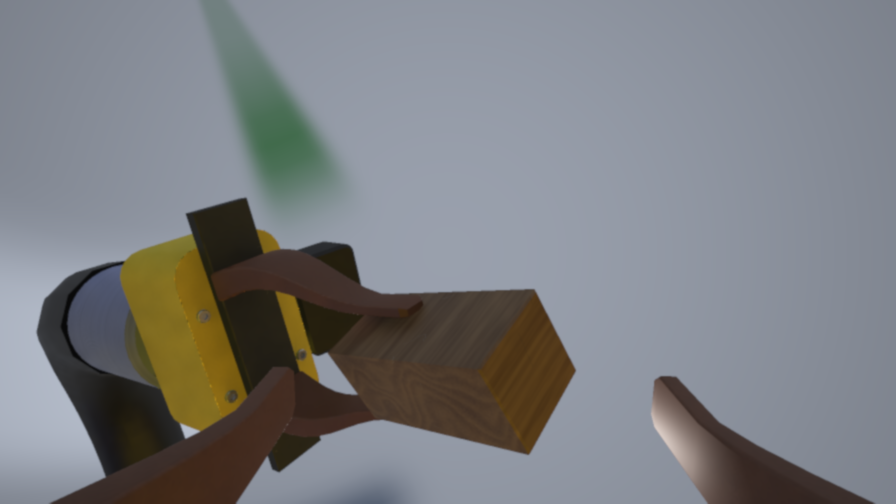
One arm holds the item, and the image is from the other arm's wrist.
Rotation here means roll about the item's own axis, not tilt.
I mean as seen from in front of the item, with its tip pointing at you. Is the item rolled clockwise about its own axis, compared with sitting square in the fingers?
No

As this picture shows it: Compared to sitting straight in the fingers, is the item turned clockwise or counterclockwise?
Counterclockwise
